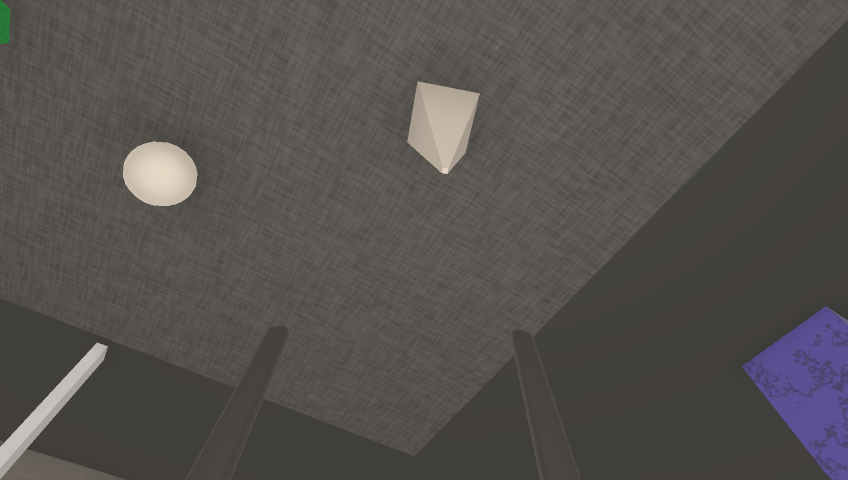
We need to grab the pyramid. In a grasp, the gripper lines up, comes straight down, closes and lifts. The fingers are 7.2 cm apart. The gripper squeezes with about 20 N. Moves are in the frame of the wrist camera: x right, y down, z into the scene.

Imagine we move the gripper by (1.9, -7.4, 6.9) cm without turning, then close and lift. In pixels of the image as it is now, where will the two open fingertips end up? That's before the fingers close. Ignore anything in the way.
(371, 147) and (521, 148)

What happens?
It's held firmly, and lifts cleanly.

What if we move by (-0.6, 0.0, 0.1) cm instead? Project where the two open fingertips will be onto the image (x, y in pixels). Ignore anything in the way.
(272, 331) and (493, 334)

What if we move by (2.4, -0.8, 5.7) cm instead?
(379, 287) and (538, 289)

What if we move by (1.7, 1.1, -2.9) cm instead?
(318, 399) and (599, 404)

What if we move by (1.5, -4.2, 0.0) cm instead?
(335, 203) and (559, 205)

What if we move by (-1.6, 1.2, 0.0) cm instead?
(240, 370) and (463, 374)

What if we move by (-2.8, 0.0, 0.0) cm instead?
(200, 331) and (423, 335)

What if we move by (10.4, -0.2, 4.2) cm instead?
(567, 307) and (742, 310)

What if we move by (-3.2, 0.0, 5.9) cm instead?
(259, 304) and (416, 307)
